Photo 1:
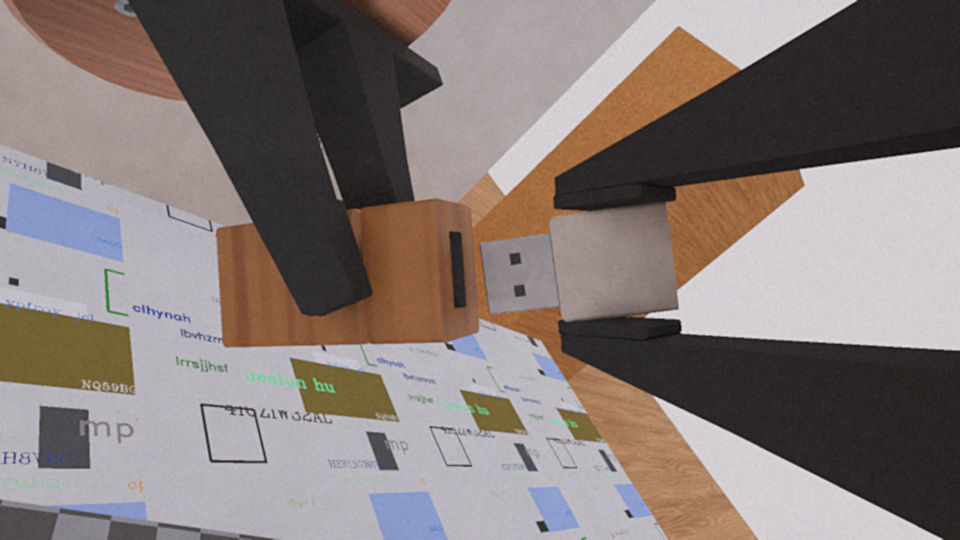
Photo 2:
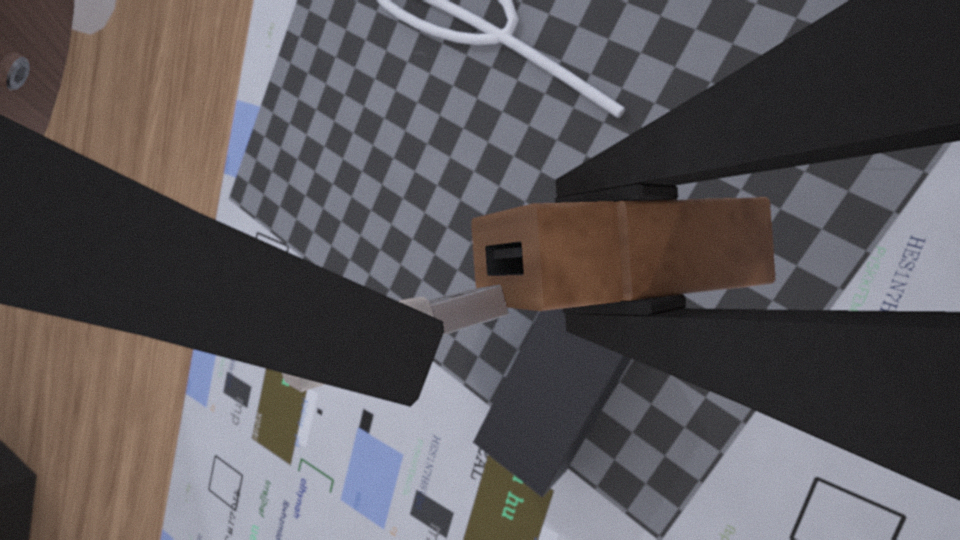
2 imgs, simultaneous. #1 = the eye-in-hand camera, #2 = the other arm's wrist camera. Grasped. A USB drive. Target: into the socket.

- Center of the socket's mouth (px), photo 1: (457, 269)
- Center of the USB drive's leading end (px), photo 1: (486, 277)
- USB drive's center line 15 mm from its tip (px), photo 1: (575, 266)
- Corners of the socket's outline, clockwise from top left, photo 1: (448, 230), (461, 232), (466, 306), (454, 309)
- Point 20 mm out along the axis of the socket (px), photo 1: (580, 260)
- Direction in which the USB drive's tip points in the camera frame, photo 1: [-0.96, 0.13, 0.23]
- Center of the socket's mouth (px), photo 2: (503, 259)
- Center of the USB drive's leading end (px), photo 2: (486, 301)
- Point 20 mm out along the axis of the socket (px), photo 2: (371, 269)
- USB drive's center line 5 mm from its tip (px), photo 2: (457, 310)
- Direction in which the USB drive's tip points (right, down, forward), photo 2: [0.87, -0.22, 0.45]
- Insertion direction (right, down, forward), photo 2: [0.91, -0.07, 0.40]
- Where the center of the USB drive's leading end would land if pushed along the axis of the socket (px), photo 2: (501, 300)
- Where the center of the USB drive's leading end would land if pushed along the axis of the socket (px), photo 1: (473, 278)
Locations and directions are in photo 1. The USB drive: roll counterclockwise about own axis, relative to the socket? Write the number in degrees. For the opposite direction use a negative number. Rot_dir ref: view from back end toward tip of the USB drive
5
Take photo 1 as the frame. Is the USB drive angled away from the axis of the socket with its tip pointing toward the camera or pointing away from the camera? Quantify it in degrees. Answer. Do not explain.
9 degrees toward
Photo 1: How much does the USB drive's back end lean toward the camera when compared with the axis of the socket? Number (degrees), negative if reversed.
-9
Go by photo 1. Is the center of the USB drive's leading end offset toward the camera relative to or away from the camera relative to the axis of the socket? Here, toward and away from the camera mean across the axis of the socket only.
Away
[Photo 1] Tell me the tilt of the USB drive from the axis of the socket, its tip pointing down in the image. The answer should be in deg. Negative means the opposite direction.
3
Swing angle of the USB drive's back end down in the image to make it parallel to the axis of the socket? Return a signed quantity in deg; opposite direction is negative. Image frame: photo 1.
3
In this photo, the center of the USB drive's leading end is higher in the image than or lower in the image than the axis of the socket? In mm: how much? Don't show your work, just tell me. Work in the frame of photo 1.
2 mm lower
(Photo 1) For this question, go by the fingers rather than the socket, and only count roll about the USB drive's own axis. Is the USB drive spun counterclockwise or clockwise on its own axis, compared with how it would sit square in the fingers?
Counterclockwise
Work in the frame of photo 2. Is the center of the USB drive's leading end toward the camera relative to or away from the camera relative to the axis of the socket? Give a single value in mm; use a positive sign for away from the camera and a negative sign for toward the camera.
2
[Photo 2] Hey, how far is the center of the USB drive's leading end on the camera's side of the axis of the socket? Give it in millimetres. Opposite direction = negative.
-2
